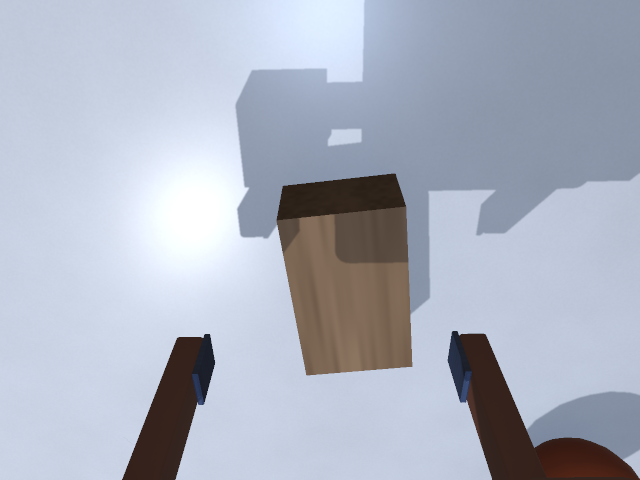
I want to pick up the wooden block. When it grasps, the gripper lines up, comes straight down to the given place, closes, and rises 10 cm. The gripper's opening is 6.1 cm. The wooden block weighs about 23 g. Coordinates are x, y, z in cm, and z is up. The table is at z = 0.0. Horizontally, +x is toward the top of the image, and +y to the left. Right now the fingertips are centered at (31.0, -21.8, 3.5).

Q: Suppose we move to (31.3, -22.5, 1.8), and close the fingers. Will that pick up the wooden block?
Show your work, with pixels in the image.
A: Open fingertips: (249, 298) and (462, 296)
Their height above the table: 1.8 cm
Way in: clear.
The fingers overlap it by 0.4 cm from their tips.
Width at the pads: 3.3 cm
Once gripped, the pads press on it about 5° from head-on.
Weight: about 23 g
Center of mass: (349, 278), 0.2 cm horizontally from the middle of where it's gripped
The pads can hold that.
Answer: Yes

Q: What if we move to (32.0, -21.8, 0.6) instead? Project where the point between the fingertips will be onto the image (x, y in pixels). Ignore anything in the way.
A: (330, 253)

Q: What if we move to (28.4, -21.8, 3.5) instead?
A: (329, 414)

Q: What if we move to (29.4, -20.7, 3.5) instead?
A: (289, 388)

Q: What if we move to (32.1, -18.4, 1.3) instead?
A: (212, 262)

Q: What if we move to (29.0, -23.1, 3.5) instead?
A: (378, 400)

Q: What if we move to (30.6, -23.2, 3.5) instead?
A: (383, 358)

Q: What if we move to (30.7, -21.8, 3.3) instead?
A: (330, 346)
